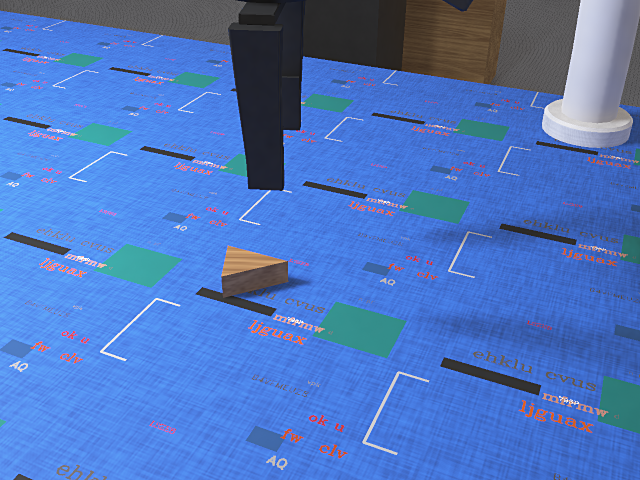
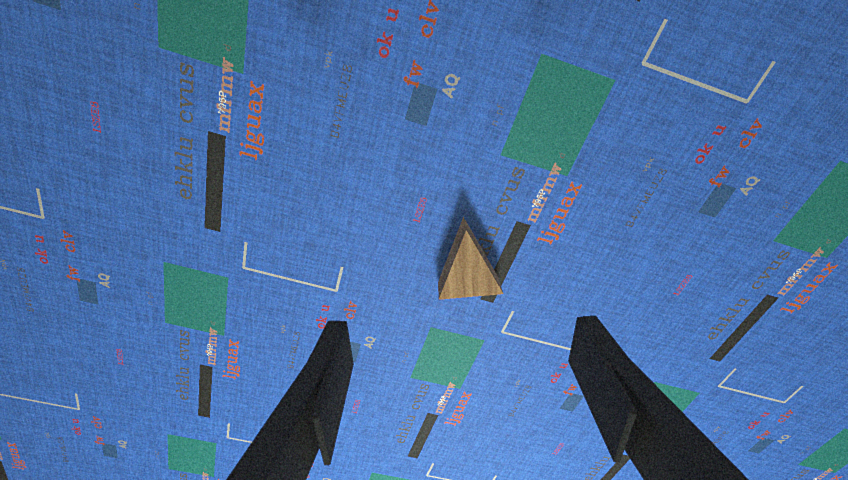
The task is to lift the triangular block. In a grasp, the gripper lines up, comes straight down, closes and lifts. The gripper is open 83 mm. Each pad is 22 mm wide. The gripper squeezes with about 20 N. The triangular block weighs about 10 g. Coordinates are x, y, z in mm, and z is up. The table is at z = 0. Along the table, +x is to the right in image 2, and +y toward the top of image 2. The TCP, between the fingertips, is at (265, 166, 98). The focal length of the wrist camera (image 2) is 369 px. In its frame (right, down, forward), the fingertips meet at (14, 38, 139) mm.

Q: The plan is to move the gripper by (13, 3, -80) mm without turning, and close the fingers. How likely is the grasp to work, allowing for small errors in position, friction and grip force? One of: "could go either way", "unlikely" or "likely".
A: could go either way

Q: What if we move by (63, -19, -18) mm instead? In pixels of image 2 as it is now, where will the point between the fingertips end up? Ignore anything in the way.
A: (598, 345)

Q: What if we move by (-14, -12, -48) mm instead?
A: (425, 291)

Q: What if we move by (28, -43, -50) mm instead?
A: (499, 335)
